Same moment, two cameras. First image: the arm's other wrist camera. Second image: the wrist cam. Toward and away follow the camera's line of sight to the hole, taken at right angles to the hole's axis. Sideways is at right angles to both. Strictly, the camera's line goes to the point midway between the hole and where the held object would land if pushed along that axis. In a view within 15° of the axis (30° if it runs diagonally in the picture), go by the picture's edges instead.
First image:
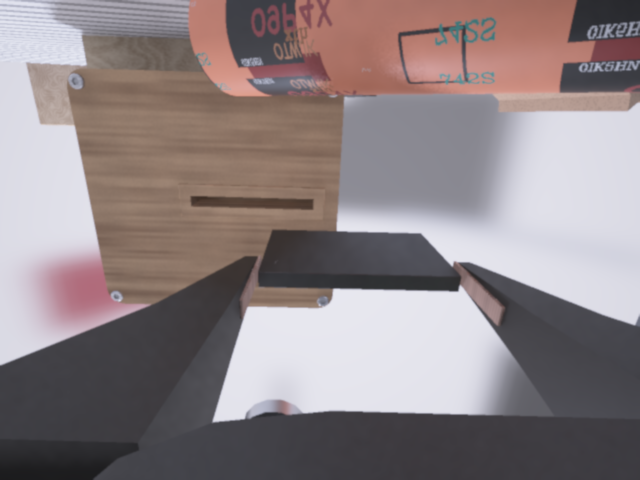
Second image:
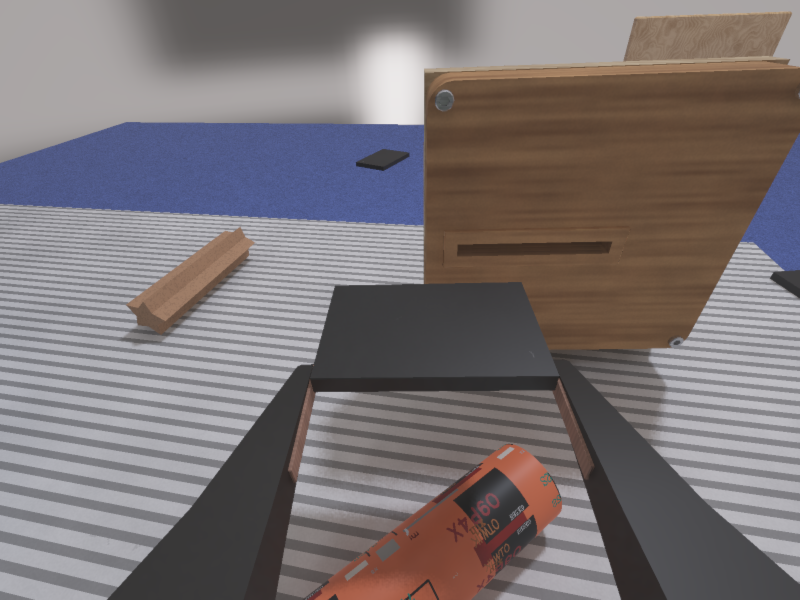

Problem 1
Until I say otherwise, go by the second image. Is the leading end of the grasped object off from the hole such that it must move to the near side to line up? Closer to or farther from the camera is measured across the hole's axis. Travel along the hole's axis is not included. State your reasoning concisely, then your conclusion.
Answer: The second image: leading end at (427, 289), hole at (533, 249)
The first image: leading end at (346, 237), hole at (252, 202)
Let g be the gap along the axis, d the offset away from the second image's camera, and s the offset to the right in the second image
s ≈ -40.0 mm
In the second image it looks -3.4 mm out along the axis: 0.56 g + 0.81 d + 0.18 s = -3.4
In the first image it looks -9.9 mm out along the axis: 0.29 g - 0.58 d + 0.76 s = -9.9
Solving: g = 33.6 mm, d = -18.5 mm
Final answer: no
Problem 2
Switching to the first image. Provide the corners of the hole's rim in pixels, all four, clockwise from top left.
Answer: (190, 195), (313, 199), (313, 210), (191, 206)
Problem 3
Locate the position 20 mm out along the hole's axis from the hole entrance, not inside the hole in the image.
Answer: (244, 213)
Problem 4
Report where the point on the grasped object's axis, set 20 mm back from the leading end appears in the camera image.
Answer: (351, 255)
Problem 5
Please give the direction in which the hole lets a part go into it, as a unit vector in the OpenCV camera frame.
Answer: [0.00, -0.35, 0.94]
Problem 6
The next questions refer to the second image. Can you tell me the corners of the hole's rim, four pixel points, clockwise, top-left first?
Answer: (457, 244), (612, 241), (608, 253), (456, 256)
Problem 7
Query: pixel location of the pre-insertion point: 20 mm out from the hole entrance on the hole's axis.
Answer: (547, 276)
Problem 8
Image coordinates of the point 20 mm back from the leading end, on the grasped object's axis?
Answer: (429, 330)
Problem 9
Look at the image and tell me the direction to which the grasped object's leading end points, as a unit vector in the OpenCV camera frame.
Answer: [0.02, -0.60, 0.80]
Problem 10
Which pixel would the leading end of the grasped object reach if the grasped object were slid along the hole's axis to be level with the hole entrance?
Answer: (424, 240)
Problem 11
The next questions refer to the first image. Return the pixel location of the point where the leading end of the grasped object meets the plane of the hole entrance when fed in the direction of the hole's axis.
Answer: (339, 214)
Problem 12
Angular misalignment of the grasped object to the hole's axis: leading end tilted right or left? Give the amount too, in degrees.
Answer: 0°
